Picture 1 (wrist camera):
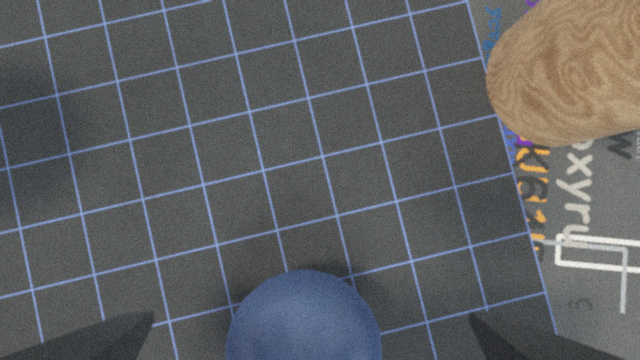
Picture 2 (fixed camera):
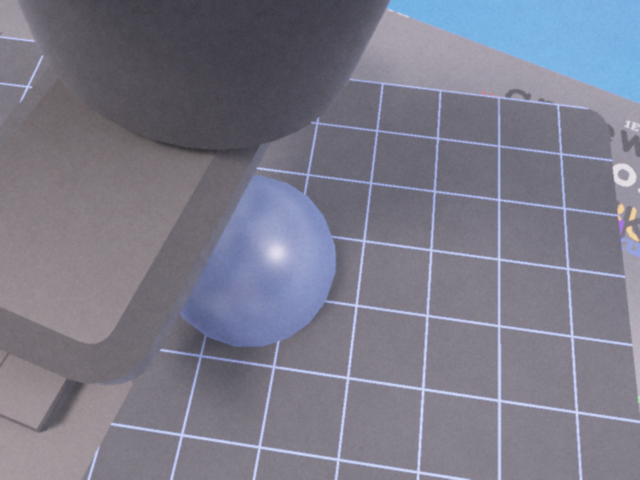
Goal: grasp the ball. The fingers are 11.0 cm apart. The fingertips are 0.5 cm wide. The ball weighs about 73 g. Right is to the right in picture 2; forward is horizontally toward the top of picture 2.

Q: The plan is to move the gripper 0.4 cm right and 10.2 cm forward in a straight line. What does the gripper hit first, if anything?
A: Nothing
